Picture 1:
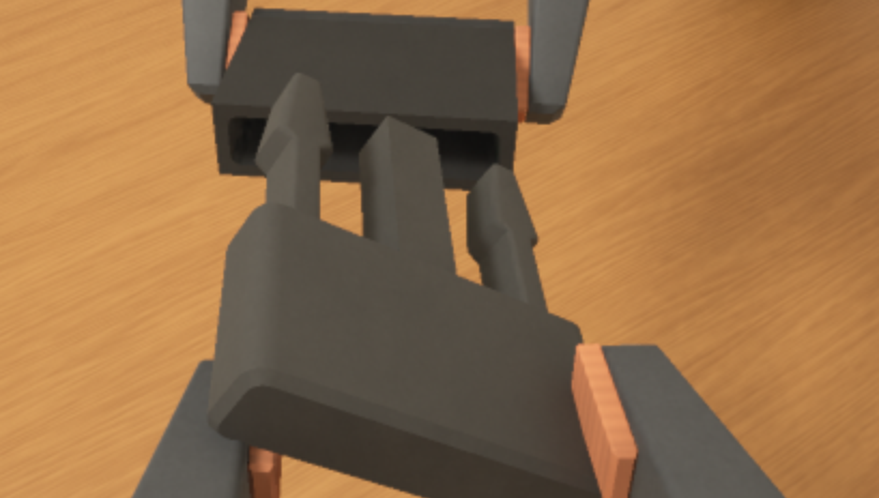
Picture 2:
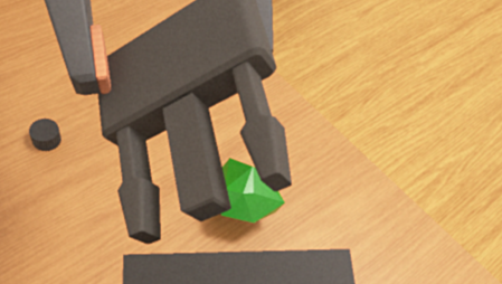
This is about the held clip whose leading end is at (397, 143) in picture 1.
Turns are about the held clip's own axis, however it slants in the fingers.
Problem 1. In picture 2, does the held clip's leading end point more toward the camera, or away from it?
toward
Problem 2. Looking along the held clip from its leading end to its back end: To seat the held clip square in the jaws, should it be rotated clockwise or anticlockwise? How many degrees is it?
clockwise, 31°
